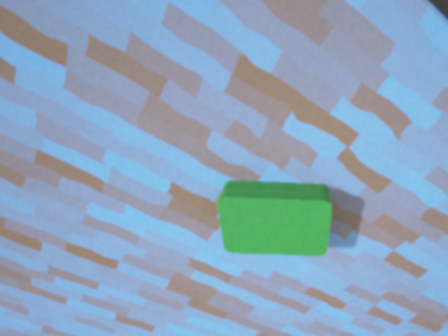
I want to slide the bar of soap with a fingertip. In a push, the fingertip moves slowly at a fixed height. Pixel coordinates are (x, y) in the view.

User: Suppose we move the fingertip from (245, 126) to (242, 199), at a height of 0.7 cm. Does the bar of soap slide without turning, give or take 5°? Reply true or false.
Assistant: false
